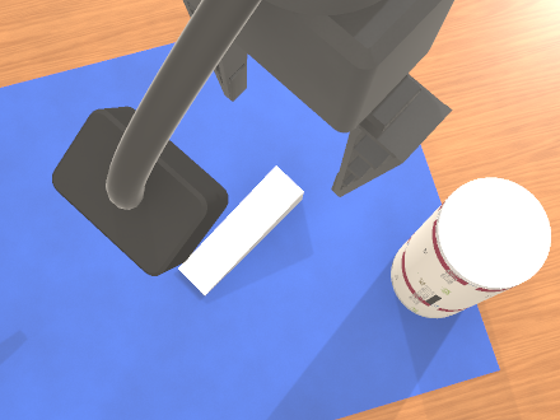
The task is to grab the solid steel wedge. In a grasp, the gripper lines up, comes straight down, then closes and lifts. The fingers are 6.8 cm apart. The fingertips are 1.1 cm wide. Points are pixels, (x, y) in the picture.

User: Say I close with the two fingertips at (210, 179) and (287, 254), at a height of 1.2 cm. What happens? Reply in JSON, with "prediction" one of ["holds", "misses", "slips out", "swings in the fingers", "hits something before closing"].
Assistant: {"prediction": "holds"}
